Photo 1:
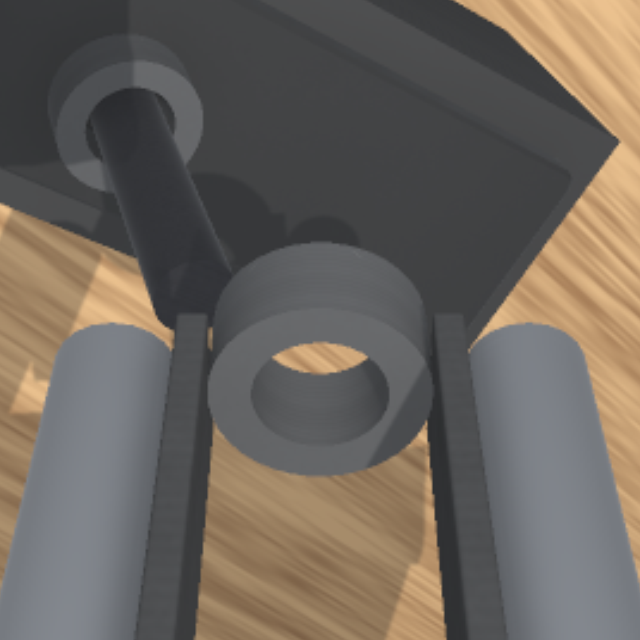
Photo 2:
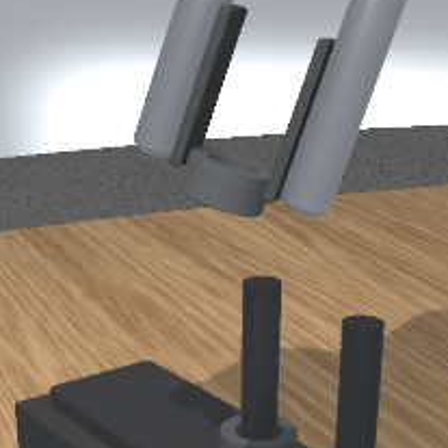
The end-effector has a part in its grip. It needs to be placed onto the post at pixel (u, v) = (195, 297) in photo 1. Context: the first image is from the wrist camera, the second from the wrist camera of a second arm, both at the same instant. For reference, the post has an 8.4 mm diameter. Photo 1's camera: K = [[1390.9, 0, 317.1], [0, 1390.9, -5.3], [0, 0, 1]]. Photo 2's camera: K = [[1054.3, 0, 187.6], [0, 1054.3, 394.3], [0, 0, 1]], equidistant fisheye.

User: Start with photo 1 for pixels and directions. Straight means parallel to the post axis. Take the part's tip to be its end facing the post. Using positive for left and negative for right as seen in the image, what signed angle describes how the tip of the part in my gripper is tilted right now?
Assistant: -18°

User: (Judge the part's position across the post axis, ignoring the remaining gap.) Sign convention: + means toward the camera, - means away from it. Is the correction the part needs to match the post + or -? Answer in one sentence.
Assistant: The correction is -.

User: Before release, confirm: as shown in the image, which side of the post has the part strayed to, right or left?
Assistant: Right

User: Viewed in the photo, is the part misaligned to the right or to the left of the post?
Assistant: Right
